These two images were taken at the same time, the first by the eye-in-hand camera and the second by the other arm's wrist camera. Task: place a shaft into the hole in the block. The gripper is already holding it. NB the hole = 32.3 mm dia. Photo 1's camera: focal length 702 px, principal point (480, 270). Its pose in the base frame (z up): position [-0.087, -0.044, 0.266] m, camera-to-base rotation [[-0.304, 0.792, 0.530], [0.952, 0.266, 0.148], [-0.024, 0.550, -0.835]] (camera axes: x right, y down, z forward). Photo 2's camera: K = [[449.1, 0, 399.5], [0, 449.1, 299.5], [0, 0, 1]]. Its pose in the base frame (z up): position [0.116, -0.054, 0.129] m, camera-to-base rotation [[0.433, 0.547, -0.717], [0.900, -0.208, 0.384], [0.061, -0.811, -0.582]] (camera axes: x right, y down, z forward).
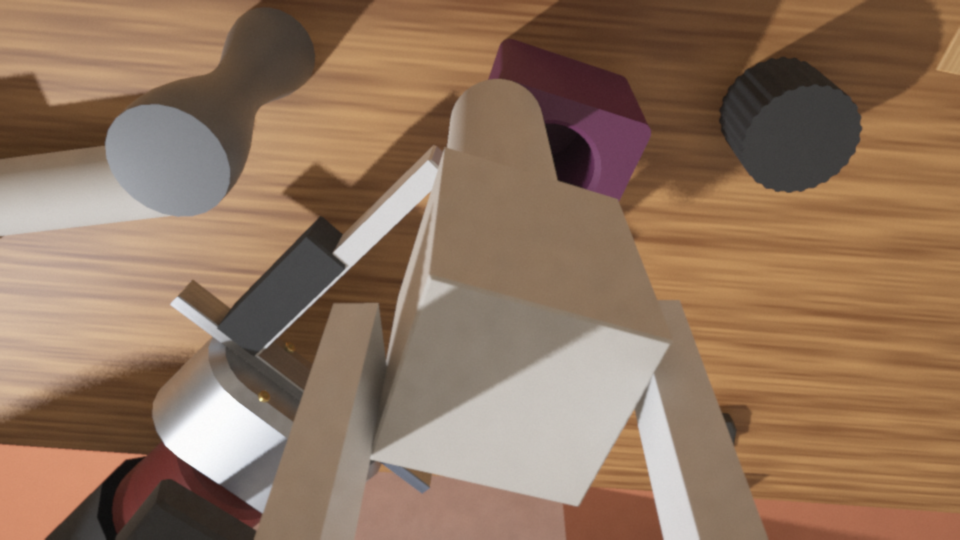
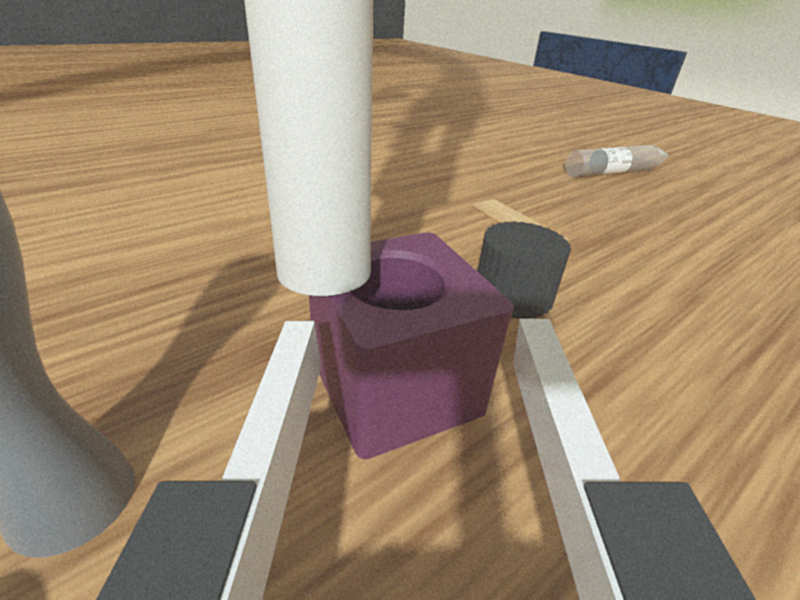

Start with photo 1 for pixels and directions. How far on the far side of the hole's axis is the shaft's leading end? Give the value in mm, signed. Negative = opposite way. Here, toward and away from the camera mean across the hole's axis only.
-18.0
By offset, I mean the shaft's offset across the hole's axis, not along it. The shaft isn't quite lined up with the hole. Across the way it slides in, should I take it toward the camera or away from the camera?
away
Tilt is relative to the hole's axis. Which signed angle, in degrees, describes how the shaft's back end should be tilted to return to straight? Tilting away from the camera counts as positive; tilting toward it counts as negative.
+3°
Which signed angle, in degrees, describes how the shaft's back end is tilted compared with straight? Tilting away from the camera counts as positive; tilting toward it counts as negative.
-3°
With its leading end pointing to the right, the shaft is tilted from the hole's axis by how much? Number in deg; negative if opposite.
-1
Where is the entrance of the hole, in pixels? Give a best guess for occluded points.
(547, 170)
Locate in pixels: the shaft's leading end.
(496, 125)
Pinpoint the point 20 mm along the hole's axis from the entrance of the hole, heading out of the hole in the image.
(550, 198)
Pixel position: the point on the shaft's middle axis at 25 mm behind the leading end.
(498, 153)
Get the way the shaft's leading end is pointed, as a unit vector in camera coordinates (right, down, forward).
[0.00, -0.51, 0.86]
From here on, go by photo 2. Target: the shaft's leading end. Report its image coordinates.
(324, 271)
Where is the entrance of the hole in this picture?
(397, 277)
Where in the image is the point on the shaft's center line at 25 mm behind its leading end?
(320, 197)
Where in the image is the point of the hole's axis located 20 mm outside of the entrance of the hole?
(400, 222)
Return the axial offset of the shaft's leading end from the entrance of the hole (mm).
0.9
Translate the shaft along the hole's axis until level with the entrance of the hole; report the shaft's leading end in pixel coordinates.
(324, 273)
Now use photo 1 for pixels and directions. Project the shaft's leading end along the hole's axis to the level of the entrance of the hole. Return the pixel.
(496, 124)
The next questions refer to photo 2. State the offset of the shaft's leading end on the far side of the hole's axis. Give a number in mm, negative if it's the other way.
1.6
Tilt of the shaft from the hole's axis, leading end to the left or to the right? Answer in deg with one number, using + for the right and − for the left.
1
